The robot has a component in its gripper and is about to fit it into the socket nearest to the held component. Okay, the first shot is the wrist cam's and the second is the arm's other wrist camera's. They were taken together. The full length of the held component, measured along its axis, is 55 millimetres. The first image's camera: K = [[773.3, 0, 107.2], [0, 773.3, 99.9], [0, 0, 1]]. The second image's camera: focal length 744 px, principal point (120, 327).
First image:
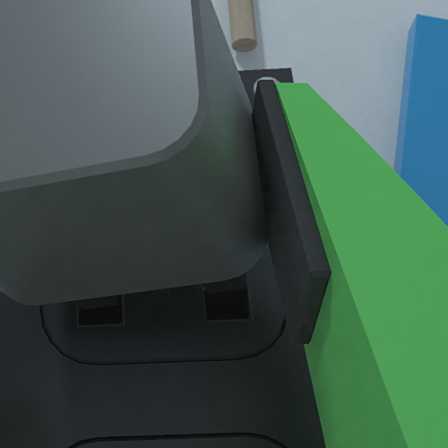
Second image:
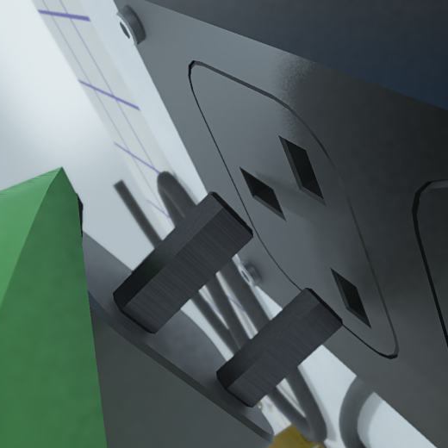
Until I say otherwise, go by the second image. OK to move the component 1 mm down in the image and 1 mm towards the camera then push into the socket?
No. Swing the component's rear end 10° up in the image and 13° towards the camera, pivoting on its tip. Then make that move, and slide it straight in.
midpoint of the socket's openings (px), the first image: (160, 253)
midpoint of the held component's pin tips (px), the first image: (160, 235)
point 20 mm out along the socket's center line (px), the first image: (160, 212)
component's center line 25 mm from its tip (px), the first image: (112, 171)
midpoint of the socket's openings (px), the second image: (289, 212)
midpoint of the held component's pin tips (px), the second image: (252, 229)
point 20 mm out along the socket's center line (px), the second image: (170, 293)
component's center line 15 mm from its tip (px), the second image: (176, 304)
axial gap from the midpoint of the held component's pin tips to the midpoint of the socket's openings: 5 mm
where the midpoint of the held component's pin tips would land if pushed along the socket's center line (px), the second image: (283, 208)
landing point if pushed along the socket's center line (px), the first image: (160, 245)
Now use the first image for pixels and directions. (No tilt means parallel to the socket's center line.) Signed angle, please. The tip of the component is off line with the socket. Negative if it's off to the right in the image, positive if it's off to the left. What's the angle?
-17°
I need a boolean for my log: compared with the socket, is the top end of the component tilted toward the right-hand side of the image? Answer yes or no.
no
